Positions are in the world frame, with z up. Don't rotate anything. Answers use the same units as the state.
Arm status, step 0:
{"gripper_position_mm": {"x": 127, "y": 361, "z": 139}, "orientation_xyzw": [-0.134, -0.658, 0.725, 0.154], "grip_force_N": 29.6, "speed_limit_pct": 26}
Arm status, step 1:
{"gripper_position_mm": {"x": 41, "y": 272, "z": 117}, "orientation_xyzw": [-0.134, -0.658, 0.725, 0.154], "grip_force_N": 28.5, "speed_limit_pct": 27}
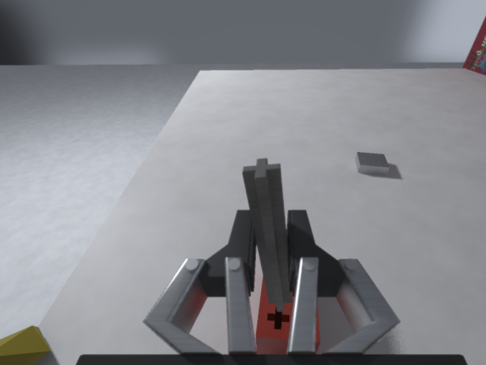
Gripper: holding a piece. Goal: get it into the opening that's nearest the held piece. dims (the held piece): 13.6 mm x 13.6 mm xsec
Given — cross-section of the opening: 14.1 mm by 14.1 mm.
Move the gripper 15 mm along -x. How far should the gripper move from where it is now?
{"x": -15, "y": 0, "z": 0}

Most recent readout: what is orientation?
[-0.134, -0.658, 0.725, 0.154]
